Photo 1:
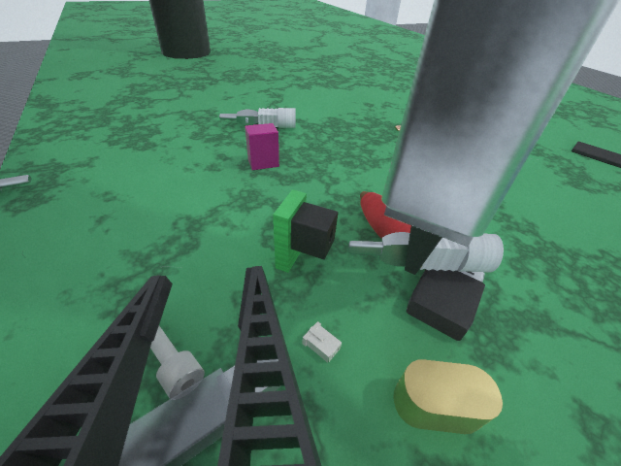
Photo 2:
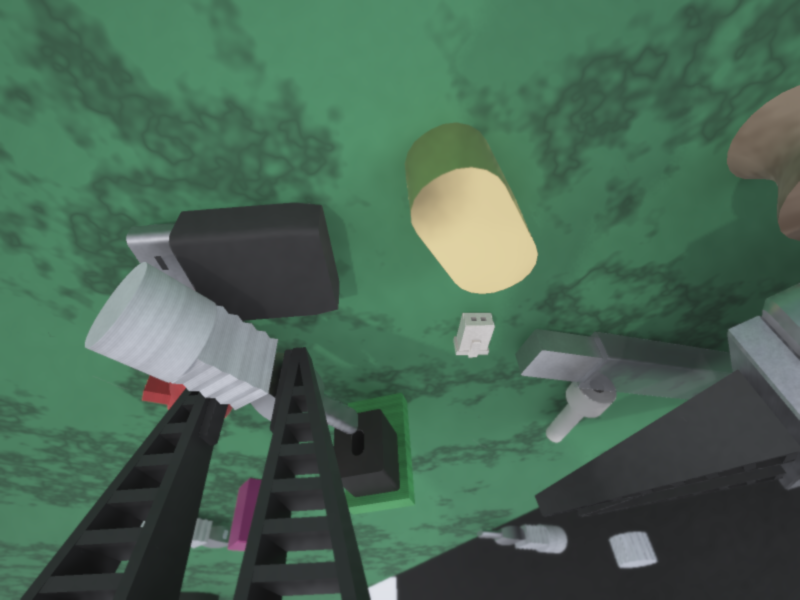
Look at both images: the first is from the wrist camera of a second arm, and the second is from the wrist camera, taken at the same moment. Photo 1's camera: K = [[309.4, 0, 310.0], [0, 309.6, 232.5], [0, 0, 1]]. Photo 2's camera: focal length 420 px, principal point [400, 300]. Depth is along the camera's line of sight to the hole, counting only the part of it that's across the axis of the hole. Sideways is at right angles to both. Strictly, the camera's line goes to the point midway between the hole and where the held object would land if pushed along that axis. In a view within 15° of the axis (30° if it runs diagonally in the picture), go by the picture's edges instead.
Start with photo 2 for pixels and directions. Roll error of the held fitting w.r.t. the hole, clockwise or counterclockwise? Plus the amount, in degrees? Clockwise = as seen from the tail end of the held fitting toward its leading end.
Clockwise, 1°

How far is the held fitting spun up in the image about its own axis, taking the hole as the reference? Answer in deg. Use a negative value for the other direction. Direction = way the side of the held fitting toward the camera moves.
-1

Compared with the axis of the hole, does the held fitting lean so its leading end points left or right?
Right

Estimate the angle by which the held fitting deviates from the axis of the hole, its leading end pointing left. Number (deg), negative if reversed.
-17

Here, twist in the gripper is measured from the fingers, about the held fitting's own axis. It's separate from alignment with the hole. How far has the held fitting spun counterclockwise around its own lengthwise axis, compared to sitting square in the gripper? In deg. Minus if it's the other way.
2
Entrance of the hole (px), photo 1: [331, 235]
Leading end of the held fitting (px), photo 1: [348, 247]
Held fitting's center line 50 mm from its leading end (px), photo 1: [449, 251]
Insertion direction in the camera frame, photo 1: [-0.93, -0.29, 0.24]
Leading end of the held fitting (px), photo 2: [353, 422]
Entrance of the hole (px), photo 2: [357, 442]
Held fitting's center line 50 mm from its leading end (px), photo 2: [209, 349]
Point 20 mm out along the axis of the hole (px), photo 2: [333, 414]
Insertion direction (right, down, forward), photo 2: [0.27, 0.64, 0.72]
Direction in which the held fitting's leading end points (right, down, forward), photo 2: [0.60, 0.52, 0.61]
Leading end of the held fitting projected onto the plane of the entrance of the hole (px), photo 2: [364, 436]
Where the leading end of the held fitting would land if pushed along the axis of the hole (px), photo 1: [329, 241]
